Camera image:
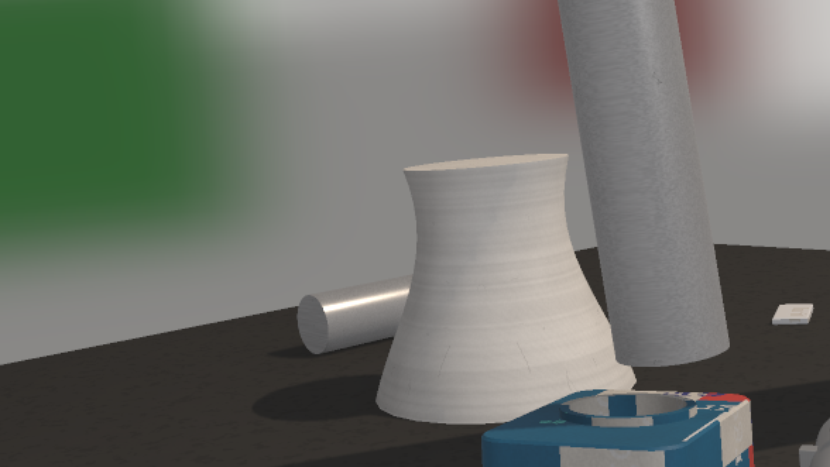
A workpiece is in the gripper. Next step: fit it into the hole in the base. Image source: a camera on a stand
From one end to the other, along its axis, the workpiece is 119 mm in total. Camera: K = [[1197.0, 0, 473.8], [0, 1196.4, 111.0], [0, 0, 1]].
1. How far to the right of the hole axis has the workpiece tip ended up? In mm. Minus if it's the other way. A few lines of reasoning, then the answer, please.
Tip at [672, 351], hole at [627, 404]
Gap along the axis ≈ 11.7 mm
Pushed straight in, it lands at [675, 399]
Its miss has a component of 48.1 px right
Scale that way ≈ 4.1 px/mm
Offset = 48.1 / 4.1 = 11.7 mm
Answer: 11.7

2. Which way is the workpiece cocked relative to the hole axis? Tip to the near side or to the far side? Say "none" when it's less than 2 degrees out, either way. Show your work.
If it were straight, the workpiece would be seen about 82° from end-on
It's seen about 77° from end-on
Its tail end leans 82 - 77 = 5° to the near side, so its tip points to the far side
Answer: far side

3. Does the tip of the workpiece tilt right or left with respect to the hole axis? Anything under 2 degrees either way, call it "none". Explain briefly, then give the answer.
Tip at [672, 351]
50 mm back along its center line: [640, 153]
If it were straight, that would be at [660, 151]
The difference has a component of 20.6 px left
At about 4.04 px/mm, that's 20.6 / 4.04 = 5.1 mm
Its tail end leans asin(5.1 / 50) = 6° that way, so its tip points right
Answer: right
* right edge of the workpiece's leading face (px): [729, 344]
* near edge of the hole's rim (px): [626, 416]
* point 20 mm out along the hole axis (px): [622, 322]
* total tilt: 8 degrees
